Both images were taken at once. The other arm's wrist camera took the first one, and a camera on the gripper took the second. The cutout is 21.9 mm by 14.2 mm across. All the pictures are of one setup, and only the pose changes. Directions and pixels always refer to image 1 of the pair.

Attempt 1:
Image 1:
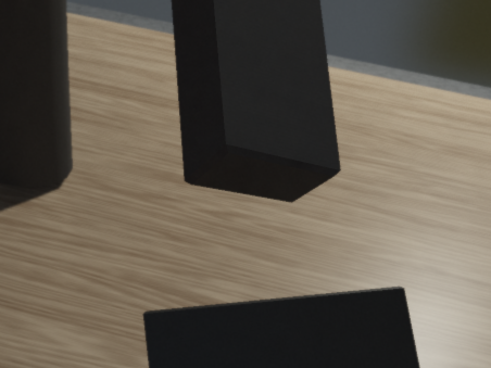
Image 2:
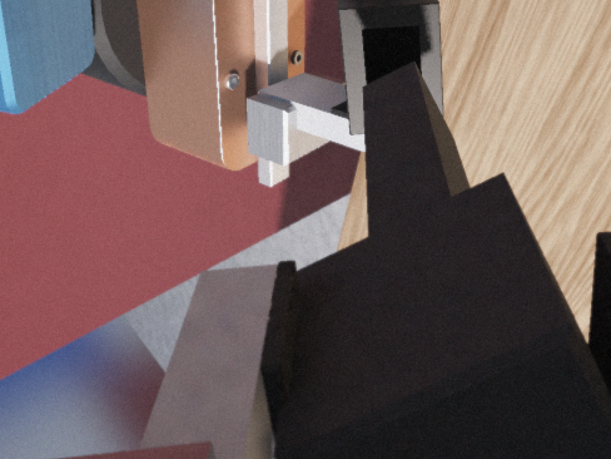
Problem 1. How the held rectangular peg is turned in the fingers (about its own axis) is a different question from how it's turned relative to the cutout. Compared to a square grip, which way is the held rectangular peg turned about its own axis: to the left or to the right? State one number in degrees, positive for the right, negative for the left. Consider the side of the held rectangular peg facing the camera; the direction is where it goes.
23.6
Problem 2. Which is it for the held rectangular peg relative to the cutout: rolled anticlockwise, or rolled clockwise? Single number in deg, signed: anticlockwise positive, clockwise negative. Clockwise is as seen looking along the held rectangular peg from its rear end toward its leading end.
23.6
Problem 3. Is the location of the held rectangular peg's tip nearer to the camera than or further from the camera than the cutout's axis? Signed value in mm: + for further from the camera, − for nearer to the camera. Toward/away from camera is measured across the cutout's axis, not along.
2
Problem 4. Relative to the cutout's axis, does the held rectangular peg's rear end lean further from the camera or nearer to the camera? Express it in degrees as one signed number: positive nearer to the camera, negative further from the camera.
0.7

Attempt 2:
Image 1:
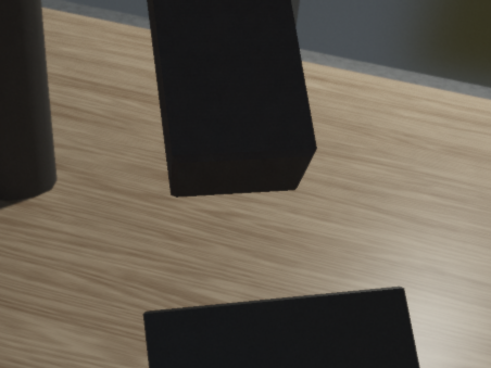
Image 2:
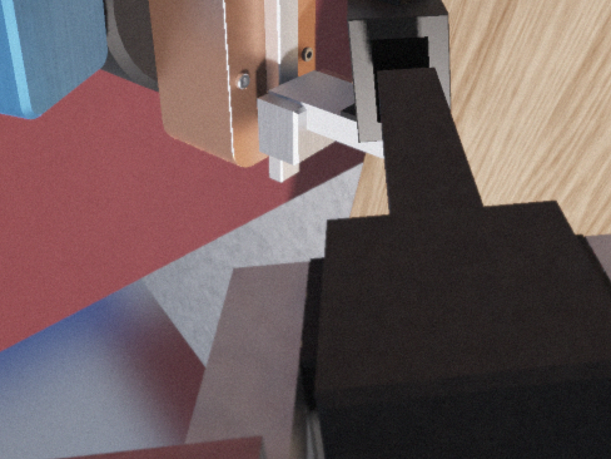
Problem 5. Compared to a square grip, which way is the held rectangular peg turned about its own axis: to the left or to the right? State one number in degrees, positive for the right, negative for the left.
0.0
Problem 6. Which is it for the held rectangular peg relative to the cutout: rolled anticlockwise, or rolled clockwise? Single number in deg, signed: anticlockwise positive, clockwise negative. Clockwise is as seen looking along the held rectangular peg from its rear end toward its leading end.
0.0
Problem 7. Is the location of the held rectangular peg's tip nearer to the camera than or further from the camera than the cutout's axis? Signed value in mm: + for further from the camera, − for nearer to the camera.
0
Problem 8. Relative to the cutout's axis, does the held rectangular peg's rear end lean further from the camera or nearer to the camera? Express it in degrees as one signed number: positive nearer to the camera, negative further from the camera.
0.0

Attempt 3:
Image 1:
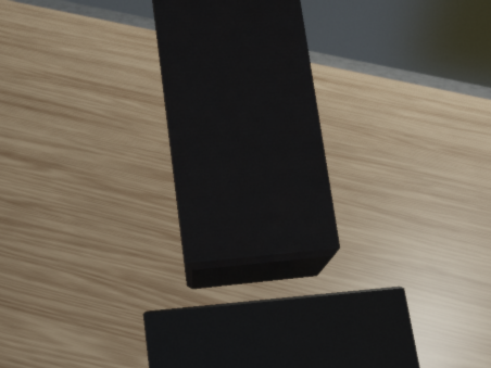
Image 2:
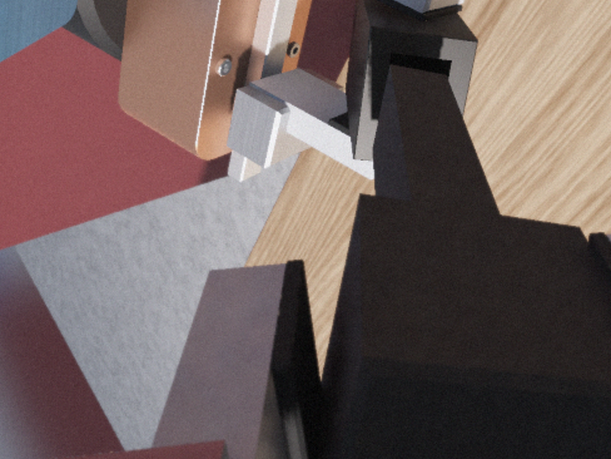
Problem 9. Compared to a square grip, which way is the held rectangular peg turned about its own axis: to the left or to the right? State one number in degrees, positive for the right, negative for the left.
-15.2
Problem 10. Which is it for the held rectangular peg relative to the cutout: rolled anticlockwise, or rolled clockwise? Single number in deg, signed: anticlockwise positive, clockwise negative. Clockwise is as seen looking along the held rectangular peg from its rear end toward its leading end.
-3.4
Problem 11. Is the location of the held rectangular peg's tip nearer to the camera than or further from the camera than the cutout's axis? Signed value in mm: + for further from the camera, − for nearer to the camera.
-2
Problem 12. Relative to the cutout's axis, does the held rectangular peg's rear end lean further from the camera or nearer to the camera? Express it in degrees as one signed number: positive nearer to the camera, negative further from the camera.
2.6

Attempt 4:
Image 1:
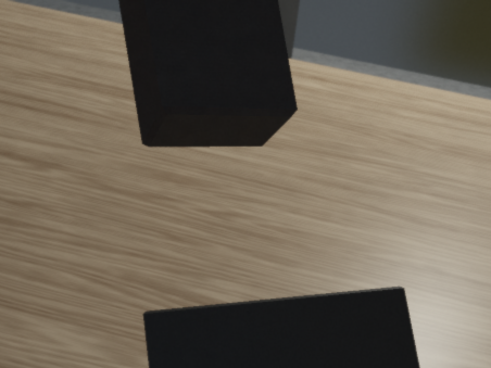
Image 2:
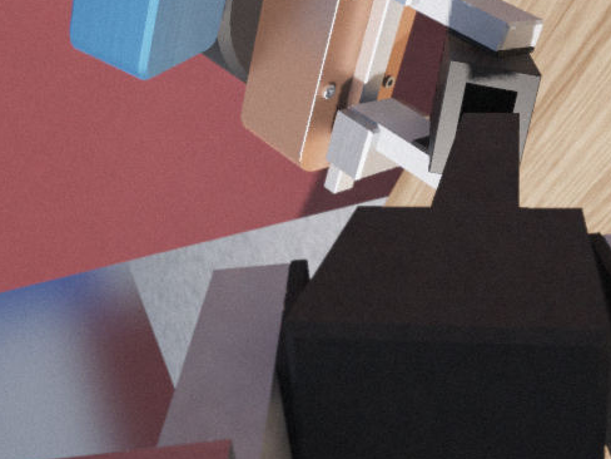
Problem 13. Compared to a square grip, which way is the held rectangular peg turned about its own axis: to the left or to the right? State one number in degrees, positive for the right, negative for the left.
-1.0
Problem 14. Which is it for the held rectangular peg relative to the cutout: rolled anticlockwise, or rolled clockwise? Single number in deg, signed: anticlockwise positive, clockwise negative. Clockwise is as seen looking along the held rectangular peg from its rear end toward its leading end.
12.4
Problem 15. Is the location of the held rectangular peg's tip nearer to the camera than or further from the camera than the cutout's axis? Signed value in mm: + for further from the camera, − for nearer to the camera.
-1
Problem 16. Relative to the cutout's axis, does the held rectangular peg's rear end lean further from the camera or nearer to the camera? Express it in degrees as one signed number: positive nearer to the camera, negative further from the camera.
7.7

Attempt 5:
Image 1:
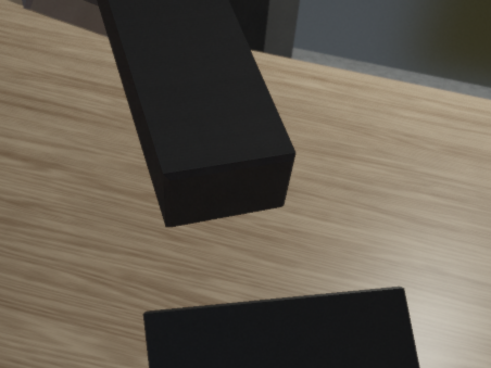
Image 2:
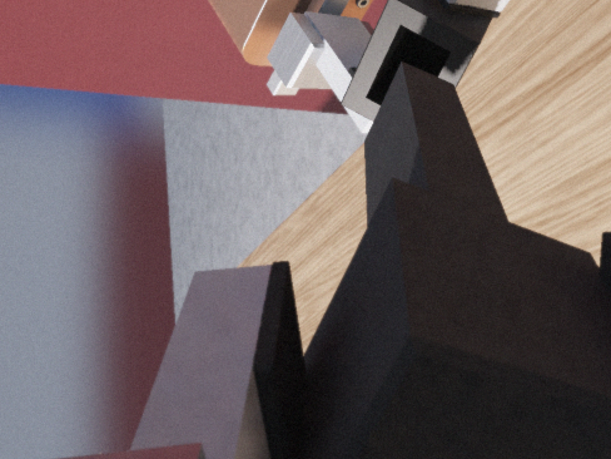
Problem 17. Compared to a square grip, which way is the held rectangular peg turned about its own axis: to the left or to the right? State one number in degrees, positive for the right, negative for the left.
-27.9
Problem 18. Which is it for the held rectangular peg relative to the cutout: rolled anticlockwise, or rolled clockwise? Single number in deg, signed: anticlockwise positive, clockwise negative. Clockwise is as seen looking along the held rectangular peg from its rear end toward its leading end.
0.4
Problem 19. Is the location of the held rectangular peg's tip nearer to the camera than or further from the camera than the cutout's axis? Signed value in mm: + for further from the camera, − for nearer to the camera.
5
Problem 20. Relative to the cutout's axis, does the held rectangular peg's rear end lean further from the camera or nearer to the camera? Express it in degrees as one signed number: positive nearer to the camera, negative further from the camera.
-13.5
